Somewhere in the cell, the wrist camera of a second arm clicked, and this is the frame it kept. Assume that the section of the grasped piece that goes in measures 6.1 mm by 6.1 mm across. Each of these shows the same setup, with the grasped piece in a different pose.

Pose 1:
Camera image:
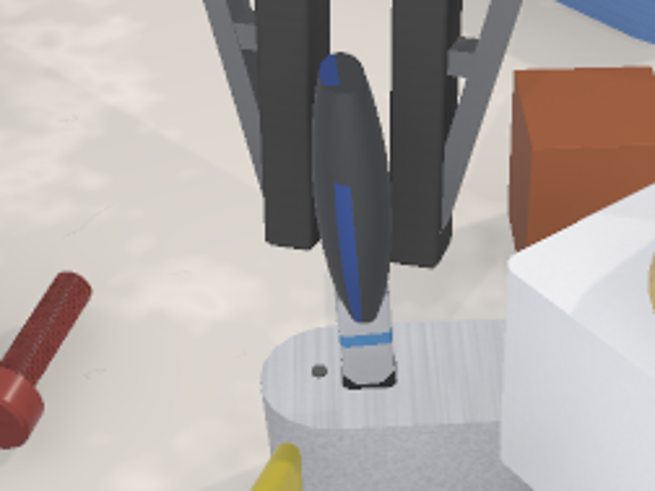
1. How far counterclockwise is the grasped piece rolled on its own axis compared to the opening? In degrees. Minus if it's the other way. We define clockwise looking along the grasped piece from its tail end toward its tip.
3.5
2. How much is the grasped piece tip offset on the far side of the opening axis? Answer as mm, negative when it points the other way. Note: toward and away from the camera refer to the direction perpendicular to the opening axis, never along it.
-6
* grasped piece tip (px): (368, 373)
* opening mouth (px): (368, 369)
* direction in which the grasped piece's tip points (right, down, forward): [-0.03, 0.65, 0.76]

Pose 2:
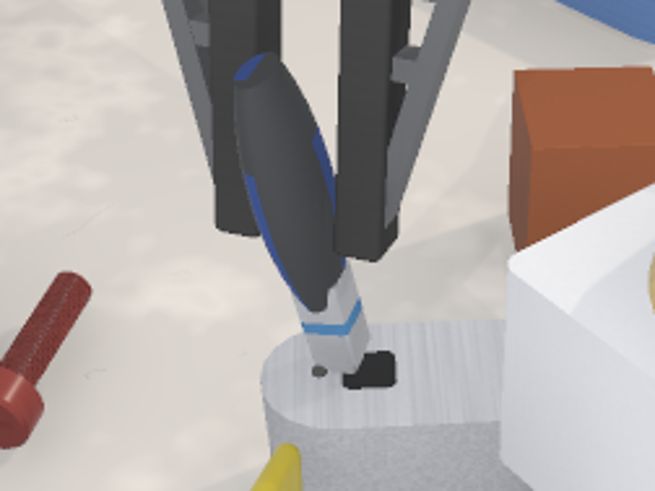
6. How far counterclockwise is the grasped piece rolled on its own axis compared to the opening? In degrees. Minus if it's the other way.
-20.7
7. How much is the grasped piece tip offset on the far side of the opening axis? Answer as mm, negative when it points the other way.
1
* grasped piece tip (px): (347, 364)
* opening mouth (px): (368, 369)
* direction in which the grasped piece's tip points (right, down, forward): [0.13, 0.68, 0.72]

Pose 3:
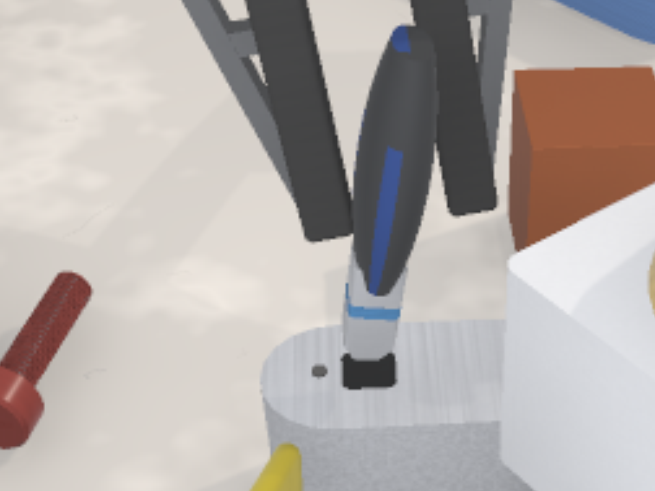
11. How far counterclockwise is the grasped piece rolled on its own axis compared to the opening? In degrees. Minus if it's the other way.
2.3
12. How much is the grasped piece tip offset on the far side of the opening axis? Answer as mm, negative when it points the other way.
-2
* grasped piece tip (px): (364, 350)
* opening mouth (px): (368, 369)
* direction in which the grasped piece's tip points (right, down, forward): [-0.20, 0.69, 0.70]
